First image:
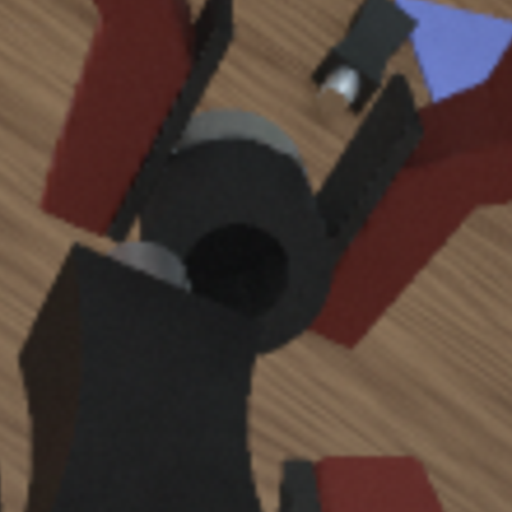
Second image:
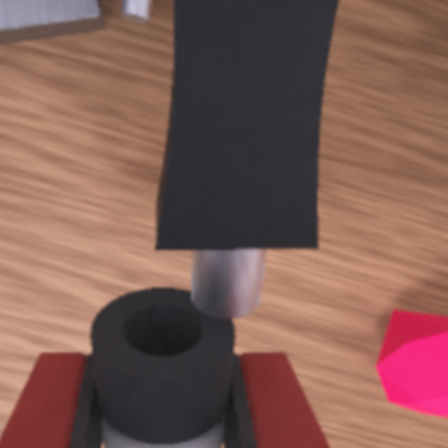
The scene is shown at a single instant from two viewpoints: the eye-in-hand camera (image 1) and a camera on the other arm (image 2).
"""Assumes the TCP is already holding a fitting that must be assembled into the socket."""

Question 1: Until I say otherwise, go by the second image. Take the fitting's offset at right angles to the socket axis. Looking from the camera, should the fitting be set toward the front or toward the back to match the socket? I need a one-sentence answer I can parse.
It should be set toward the front.

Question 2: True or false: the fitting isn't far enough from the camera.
False

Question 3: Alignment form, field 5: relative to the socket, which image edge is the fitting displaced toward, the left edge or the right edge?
Right edge

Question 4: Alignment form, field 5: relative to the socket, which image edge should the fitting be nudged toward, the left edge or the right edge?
Left edge
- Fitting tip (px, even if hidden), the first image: (139, 283)
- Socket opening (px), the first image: (235, 274)
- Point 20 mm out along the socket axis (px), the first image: (250, 371)
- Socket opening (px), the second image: (162, 329)
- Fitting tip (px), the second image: (225, 299)
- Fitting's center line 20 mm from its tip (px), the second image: (236, 158)
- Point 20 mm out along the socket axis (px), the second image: (162, 191)
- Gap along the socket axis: 1.8 mm
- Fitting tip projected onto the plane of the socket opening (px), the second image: (224, 309)
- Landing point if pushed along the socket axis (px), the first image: (139, 275)
